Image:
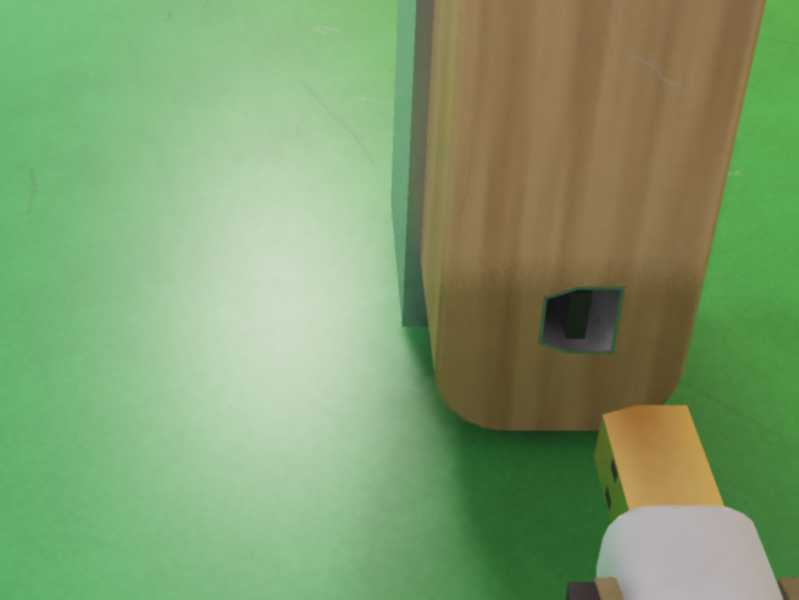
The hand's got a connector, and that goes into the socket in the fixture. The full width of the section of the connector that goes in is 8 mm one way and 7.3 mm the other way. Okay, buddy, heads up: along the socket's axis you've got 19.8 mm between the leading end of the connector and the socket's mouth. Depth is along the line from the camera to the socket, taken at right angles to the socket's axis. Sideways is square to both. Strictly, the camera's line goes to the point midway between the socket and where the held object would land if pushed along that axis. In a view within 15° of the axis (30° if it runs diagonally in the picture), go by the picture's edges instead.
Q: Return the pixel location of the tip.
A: x=637, y=434

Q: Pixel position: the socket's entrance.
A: x=580, y=320

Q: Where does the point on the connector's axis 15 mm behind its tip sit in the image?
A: x=682, y=579

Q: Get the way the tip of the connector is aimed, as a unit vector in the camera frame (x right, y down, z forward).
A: [0.00, -0.55, 0.83]

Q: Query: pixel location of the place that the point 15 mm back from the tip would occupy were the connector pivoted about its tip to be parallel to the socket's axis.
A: x=684, y=573

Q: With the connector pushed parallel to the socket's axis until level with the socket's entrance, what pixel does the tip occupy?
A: x=591, y=299

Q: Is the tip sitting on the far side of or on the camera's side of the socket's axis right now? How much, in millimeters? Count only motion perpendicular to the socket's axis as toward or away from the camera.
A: camera's side, 2.4 mm

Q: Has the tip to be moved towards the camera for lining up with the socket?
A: no

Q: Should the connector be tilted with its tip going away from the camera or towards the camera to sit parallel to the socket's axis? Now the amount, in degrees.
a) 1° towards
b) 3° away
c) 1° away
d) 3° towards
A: b

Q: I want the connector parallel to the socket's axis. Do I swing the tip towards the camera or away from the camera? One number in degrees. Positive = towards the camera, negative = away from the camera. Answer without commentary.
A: -3

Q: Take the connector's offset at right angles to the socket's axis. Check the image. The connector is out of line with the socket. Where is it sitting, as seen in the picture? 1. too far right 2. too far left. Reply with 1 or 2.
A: 1

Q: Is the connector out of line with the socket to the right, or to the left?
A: right
